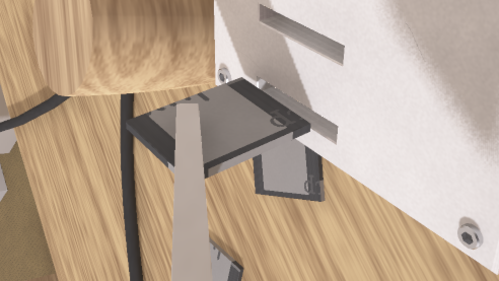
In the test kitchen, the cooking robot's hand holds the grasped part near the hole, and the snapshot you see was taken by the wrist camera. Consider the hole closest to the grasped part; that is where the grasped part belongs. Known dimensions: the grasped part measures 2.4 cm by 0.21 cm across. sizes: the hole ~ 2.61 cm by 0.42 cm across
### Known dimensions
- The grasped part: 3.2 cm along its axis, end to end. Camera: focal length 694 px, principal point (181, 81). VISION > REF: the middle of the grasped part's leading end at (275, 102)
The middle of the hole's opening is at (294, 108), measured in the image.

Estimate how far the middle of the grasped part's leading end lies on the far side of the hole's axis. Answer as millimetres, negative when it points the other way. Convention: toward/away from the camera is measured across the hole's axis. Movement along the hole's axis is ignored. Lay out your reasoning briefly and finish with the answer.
Leading end at (275, 102), hole at (294, 108)
Gap along the axis ≈ 1.6 mm
Pushed straight in, it lands at (280, 100)
Its miss has a component of 9.6 px further from the camera
Scale that way ≈ 2.56 px/mm
Offset = 9.6 / 2.56 = 3.8 mm
=> 3.8
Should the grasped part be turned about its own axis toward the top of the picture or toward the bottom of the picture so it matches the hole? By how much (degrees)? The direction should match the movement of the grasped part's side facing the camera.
Up, 2°
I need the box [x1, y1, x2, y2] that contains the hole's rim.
[257, 77, 336, 143]
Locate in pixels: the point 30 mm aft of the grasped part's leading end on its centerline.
(162, 148)
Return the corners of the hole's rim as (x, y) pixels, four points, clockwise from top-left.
(257, 77), (336, 126), (335, 143), (257, 92)
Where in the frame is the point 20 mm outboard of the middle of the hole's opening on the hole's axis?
(221, 139)
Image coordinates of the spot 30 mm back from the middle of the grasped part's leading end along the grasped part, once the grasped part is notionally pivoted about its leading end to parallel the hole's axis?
(162, 148)
